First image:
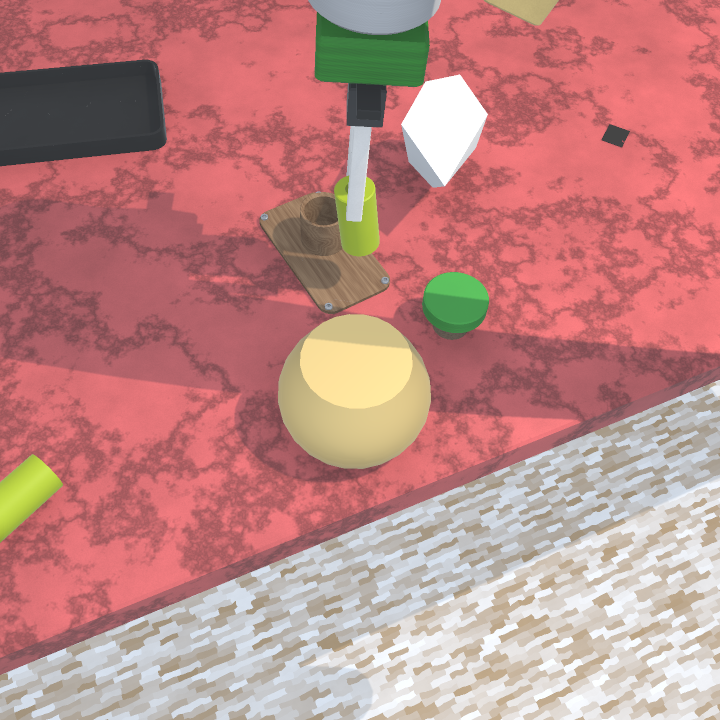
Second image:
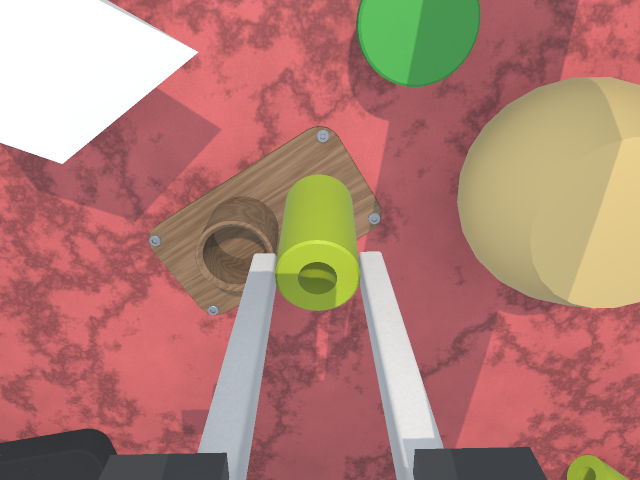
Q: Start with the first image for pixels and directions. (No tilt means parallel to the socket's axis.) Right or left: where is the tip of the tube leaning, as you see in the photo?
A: right

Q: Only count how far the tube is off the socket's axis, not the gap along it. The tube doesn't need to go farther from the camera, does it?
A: Yes, it does.

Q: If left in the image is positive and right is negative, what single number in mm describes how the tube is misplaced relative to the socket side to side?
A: -26.0 mm

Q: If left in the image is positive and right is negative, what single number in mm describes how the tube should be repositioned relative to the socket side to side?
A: +26.0 mm

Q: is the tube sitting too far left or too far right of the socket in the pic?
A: too far right
